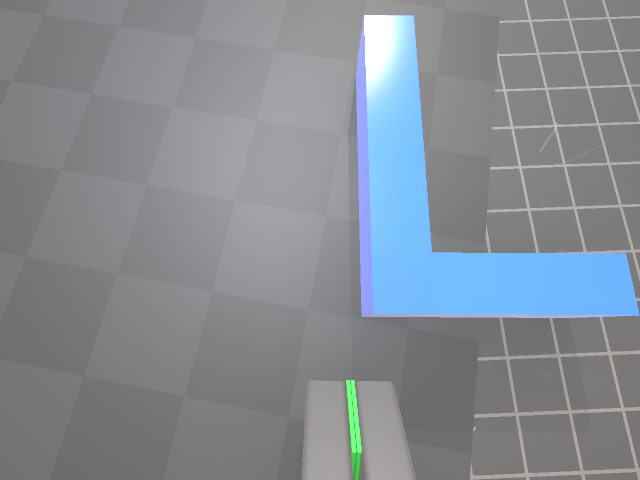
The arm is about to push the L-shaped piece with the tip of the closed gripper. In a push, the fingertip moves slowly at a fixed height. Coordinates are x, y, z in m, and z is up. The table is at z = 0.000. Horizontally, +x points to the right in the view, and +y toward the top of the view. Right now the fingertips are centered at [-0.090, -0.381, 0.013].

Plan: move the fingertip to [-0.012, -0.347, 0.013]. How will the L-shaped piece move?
It slides, and turns counterclockwise by about 10° (seen from above).
